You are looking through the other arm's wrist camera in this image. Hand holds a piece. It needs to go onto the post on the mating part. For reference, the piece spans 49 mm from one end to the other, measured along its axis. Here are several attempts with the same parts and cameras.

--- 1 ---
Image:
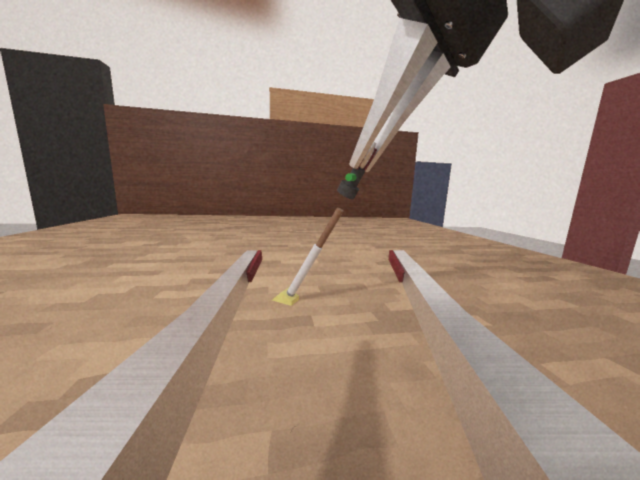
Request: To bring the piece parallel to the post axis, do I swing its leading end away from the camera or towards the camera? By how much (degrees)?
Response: towards, 3.2°

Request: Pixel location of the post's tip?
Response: [340, 209]

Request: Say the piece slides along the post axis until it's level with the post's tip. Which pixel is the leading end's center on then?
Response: [338, 207]

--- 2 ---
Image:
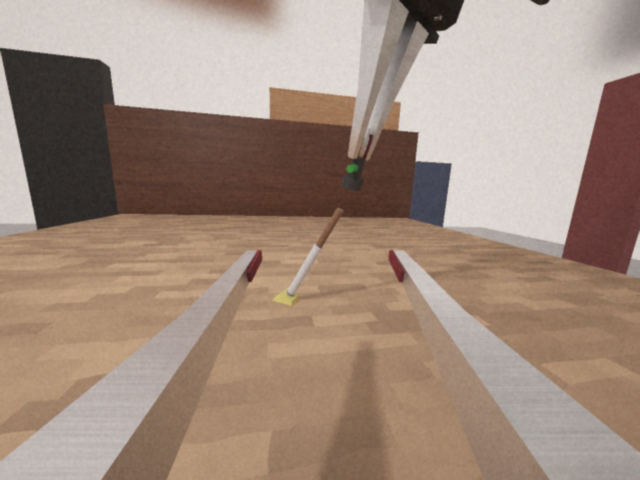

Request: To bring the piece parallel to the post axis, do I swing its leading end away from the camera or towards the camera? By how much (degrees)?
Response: towards, 3.8°

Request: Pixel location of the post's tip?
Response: [340, 209]

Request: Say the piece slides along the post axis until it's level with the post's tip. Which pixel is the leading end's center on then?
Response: [338, 208]

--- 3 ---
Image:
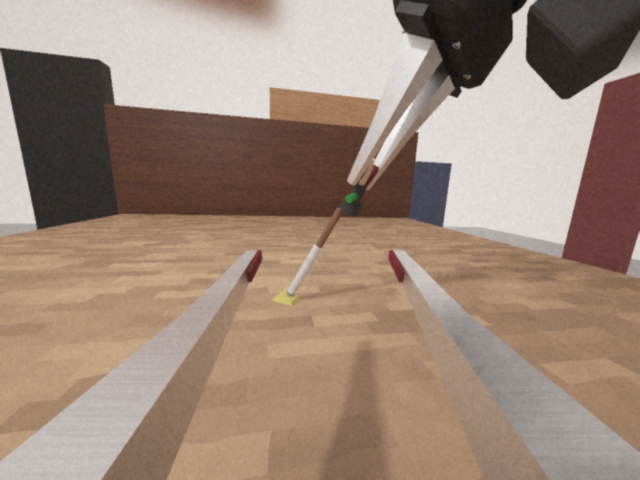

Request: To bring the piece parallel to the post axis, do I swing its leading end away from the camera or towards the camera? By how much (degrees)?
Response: towards, 14.4°

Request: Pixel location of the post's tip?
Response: [340, 209]

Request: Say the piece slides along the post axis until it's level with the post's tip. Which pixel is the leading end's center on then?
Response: [346, 214]

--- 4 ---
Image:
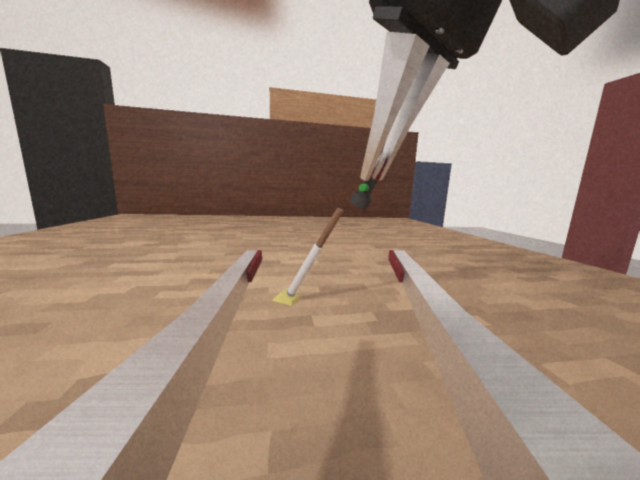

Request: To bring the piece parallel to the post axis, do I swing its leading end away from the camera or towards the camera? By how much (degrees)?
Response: away, 0.8°

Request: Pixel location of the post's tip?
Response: [340, 209]

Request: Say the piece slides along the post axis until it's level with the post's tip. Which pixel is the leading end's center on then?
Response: [351, 215]
